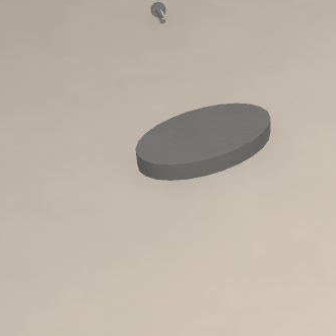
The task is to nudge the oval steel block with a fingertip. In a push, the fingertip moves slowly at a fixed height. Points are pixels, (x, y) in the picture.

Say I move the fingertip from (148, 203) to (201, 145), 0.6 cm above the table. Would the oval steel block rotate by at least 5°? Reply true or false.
true
